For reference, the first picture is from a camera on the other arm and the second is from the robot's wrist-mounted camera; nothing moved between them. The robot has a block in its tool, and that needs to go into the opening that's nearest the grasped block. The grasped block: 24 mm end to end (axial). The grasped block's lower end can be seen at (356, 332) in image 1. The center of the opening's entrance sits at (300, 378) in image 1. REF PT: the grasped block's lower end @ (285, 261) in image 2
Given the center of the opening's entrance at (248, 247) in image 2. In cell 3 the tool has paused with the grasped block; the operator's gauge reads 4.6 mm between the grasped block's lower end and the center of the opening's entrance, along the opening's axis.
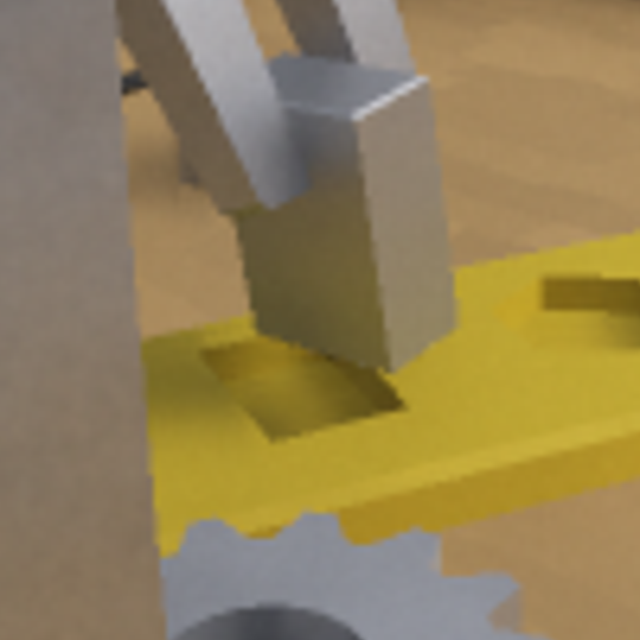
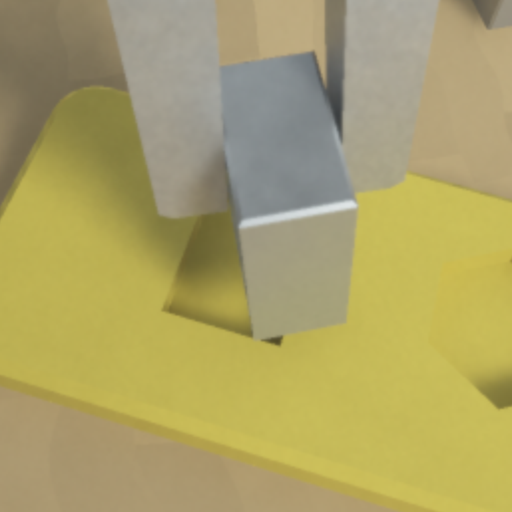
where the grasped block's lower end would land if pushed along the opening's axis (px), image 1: (358, 378)

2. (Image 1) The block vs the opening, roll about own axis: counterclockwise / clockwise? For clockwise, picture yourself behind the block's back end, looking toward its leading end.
counterclockwise

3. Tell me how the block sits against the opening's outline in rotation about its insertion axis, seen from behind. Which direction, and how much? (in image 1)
Counterclockwise, 27 degrees

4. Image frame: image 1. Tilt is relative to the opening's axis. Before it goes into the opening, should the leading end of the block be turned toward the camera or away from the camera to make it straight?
toward
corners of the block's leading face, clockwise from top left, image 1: (255, 336), (323, 291), (459, 329), (392, 378)
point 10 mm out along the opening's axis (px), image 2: (252, 203)

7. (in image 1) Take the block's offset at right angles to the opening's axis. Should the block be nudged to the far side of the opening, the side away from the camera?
Yes

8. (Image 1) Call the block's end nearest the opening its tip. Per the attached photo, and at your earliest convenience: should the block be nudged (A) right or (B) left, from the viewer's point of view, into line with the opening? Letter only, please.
B
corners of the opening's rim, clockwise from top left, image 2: (219, 159), (326, 189), (280, 346), (161, 310)
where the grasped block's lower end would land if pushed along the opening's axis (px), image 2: (281, 279)
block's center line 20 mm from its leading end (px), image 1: (324, 124)
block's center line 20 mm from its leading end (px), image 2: (280, 156)
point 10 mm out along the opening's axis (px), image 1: (293, 276)

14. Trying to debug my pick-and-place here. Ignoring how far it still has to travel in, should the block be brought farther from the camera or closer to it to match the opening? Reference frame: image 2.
Farther

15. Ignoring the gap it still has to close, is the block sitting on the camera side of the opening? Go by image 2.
Yes
